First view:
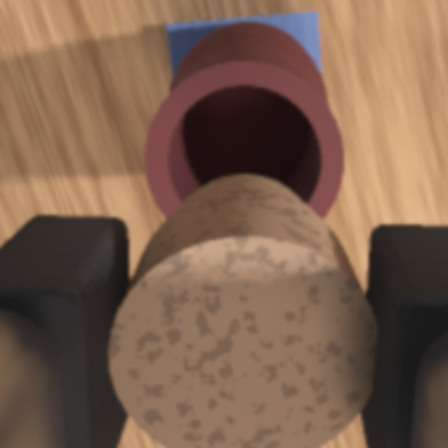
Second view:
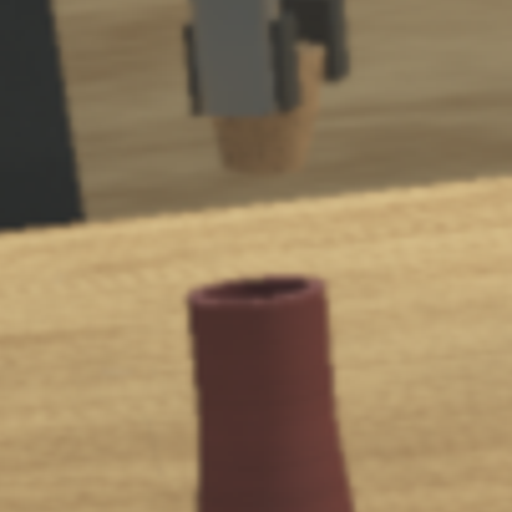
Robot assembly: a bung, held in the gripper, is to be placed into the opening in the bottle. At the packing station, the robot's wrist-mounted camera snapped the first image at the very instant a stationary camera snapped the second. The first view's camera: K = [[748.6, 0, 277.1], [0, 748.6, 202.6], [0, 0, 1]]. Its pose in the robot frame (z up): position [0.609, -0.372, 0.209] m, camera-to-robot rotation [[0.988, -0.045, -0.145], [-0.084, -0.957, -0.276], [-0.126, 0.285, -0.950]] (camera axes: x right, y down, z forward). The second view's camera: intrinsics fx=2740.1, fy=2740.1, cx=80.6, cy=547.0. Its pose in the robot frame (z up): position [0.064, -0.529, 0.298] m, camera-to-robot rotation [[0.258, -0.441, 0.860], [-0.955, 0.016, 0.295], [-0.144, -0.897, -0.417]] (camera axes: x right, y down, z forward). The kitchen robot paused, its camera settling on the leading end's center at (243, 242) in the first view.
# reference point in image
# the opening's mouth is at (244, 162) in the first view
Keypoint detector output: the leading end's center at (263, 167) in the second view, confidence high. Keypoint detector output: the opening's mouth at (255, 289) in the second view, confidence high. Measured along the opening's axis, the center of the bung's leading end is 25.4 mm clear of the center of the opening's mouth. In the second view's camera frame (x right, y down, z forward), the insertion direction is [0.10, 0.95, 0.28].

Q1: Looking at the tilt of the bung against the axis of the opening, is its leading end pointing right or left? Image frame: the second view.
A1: Left
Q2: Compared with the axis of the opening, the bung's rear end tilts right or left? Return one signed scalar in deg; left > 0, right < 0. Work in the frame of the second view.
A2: -6
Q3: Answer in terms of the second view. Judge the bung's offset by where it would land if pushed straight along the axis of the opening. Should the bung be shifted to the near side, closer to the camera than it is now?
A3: No
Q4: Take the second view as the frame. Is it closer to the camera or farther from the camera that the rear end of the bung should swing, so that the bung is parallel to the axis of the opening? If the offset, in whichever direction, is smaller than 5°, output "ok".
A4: ok
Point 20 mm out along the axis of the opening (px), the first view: (242, 198)
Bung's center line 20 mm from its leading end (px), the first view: (245, 334)
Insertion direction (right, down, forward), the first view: [-0.03, -0.27, 0.96]
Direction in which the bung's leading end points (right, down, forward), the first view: [-0.05, -0.37, 0.93]
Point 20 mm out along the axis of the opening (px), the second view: (247, 194)
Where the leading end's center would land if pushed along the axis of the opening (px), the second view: (273, 288)
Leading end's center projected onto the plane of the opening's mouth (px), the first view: (246, 187)
